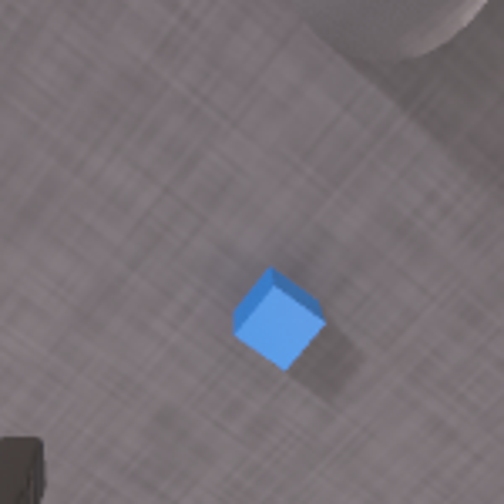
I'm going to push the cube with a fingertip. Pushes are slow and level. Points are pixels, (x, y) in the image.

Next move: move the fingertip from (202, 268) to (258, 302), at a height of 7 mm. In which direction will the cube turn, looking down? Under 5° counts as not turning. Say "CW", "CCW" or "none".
none
